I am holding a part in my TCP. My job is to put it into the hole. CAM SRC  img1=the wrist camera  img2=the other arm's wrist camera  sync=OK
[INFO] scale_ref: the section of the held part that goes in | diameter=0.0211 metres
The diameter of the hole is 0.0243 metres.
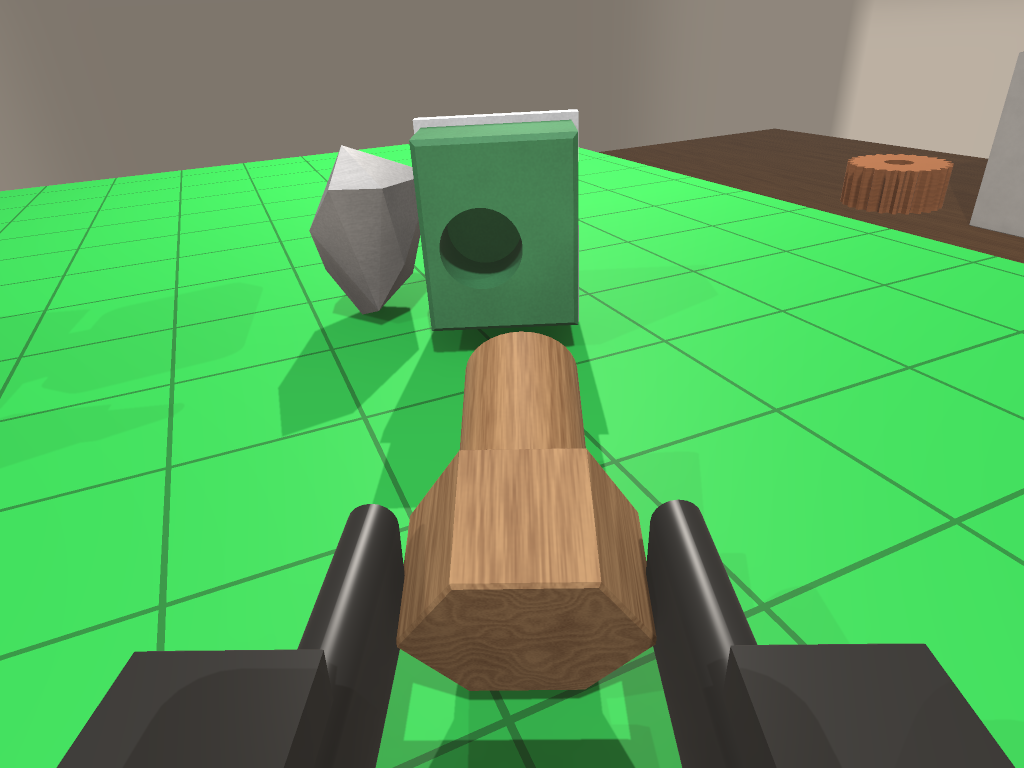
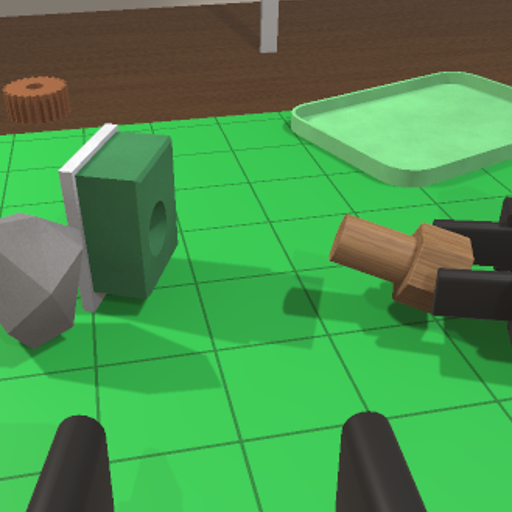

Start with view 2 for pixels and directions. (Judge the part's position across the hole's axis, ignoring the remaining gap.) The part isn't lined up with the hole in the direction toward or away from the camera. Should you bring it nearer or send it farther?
Nearer
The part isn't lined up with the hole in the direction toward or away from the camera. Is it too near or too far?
Too far
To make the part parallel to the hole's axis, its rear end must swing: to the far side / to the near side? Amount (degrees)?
Near side, 7.6°
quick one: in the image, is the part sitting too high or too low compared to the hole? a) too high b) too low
a
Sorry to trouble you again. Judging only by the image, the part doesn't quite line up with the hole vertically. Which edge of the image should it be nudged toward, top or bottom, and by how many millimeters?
Bottom, 4.8 mm
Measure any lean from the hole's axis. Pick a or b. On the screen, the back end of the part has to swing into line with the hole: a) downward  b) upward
b
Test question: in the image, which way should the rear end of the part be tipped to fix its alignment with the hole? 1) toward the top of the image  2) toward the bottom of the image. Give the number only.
1
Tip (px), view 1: x=521, y=375
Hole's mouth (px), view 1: x=481, y=249
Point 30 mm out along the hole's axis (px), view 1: x=475, y=285
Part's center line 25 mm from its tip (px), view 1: x=523, y=480
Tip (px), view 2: x=337, y=237
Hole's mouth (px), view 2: x=158, y=228
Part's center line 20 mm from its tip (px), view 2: x=382, y=252
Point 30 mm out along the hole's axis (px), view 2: x=225, y=236
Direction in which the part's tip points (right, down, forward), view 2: [-0.94, -0.33, 0.04]
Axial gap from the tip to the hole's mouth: 76.7 mm
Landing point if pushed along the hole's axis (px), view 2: x=165, y=218
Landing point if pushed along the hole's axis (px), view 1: x=519, y=251
